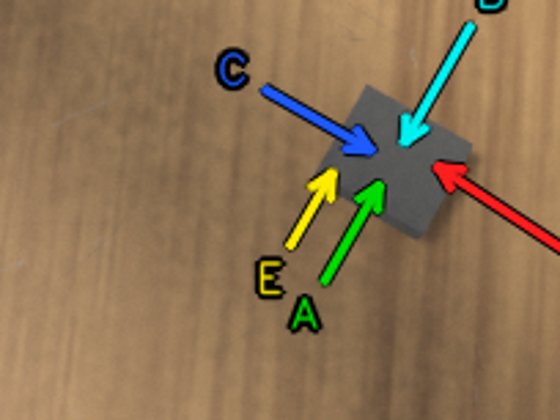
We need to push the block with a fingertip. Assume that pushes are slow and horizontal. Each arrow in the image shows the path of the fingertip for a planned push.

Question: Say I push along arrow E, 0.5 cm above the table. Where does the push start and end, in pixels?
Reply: From [290, 245] to [332, 173]

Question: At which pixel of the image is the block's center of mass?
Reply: [392, 163]

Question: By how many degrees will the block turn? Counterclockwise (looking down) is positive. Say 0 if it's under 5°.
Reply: -29
